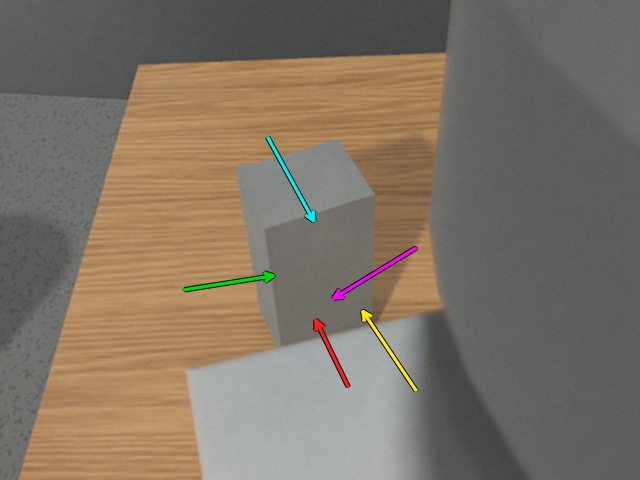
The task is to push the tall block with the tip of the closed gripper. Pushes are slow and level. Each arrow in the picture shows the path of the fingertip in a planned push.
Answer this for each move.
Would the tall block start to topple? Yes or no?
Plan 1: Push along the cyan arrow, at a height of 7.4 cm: Yes
